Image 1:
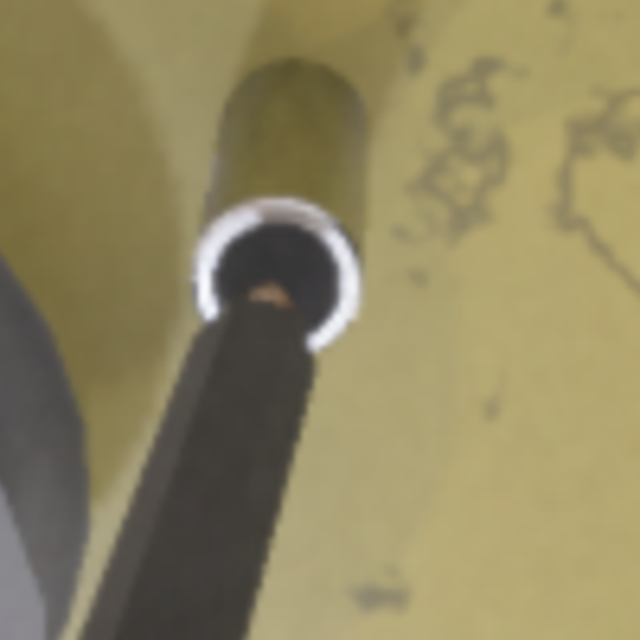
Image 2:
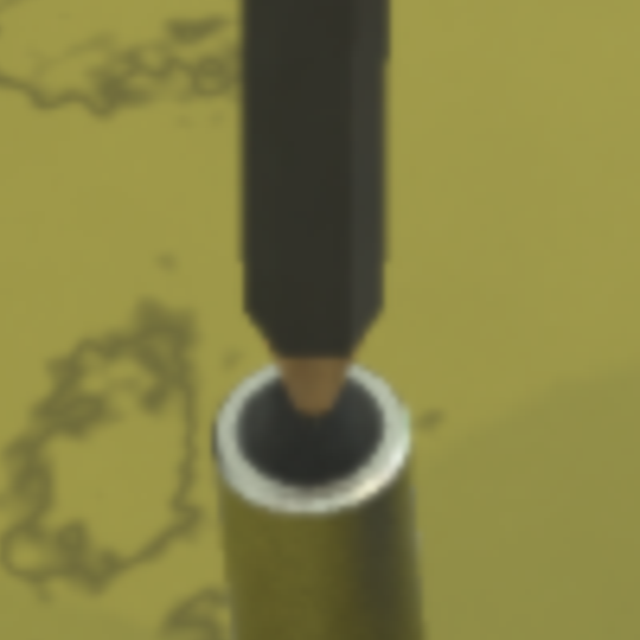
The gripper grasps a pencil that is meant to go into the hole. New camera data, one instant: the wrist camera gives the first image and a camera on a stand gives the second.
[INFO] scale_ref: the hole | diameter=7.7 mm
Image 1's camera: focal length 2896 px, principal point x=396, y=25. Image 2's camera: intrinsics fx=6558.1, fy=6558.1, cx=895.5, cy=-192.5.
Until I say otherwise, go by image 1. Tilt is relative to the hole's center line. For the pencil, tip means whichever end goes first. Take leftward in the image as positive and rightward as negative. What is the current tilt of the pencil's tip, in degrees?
-4°
